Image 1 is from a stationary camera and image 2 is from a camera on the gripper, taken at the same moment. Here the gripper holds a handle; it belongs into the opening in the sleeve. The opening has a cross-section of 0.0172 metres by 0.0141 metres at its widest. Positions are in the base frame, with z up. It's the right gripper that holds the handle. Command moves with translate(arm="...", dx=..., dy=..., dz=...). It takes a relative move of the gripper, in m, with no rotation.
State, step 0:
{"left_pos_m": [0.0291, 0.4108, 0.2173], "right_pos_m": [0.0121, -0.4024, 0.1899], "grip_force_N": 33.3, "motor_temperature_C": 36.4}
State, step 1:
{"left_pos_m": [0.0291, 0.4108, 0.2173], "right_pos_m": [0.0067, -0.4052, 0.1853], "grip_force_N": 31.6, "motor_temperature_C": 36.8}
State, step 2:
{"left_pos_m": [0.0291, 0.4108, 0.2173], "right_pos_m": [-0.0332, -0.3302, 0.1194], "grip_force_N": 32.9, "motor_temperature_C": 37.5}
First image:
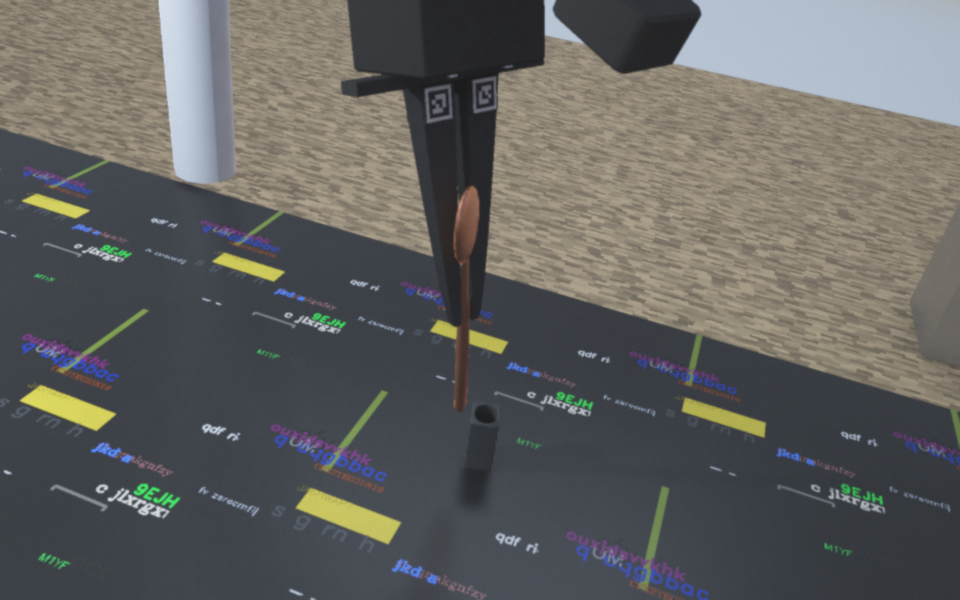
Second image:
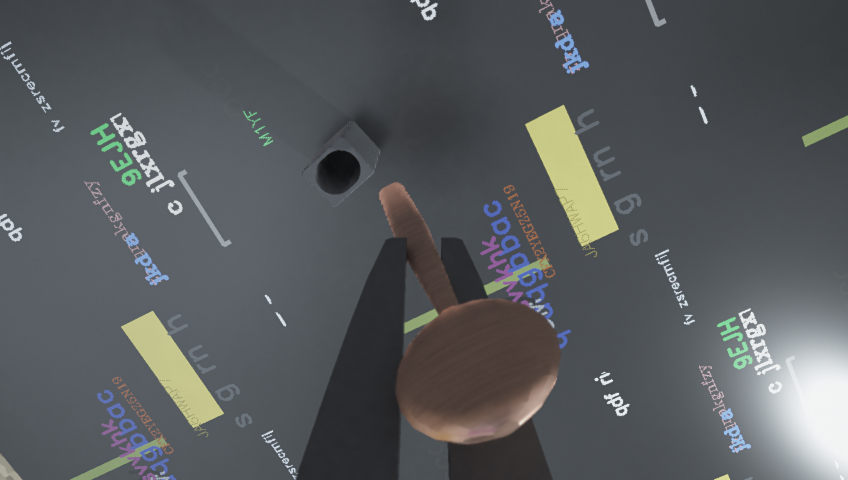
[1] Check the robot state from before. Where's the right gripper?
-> [-0.0332, -0.3302, 0.1194]
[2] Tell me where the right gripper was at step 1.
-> [0.0067, -0.4052, 0.1853]
